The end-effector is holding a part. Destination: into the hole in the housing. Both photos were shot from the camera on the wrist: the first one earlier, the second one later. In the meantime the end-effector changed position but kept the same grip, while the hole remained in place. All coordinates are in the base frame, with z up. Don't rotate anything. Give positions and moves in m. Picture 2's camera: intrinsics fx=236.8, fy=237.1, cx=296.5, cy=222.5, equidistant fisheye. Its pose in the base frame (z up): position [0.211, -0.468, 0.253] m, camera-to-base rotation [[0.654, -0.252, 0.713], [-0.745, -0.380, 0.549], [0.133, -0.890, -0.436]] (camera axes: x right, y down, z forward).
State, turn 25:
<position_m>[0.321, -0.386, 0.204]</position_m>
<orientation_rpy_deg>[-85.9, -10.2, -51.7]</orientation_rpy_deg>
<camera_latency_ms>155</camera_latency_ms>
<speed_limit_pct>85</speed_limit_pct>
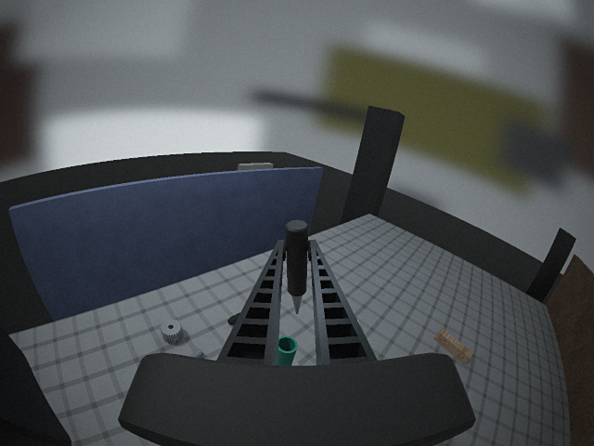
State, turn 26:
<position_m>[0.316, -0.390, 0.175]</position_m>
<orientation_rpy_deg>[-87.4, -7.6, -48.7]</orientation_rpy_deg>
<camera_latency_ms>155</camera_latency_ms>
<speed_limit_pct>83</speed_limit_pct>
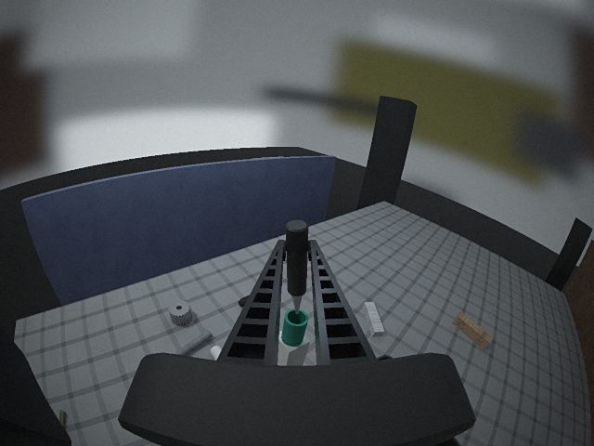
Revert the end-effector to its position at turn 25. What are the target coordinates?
[0.321, -0.386, 0.204]
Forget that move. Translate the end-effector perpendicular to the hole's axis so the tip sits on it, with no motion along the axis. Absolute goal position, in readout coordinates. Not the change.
[0.315, -0.391, 0.175]
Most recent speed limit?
83%
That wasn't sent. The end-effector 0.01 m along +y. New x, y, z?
[0.316, -0.380, 0.175]
